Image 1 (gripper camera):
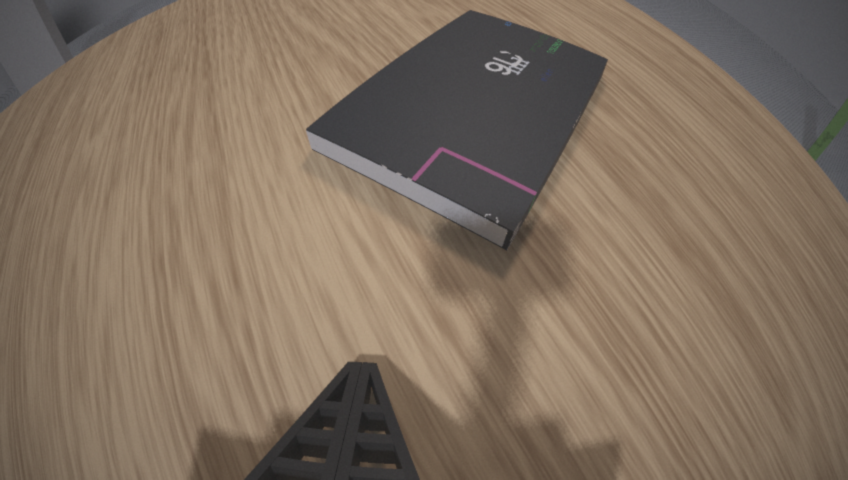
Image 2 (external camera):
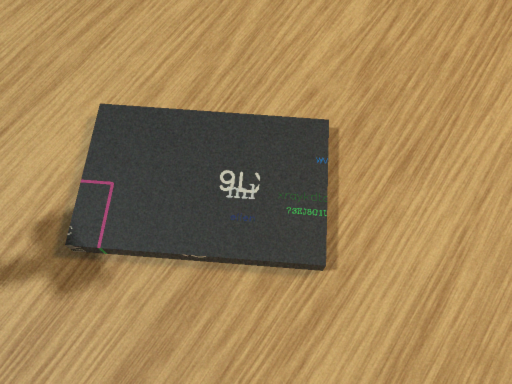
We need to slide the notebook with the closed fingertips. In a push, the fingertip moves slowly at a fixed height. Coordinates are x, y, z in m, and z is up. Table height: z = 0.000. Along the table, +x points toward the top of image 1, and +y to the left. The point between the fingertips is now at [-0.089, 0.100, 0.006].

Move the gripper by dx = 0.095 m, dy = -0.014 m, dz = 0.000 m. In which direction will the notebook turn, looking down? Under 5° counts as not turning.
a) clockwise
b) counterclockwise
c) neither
a

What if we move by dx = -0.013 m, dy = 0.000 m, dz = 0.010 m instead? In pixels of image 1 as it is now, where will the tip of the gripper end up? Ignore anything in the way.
[355, 411]

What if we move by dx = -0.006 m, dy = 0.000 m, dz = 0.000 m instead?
[362, 390]

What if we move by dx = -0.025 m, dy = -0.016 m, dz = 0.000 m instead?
[418, 456]
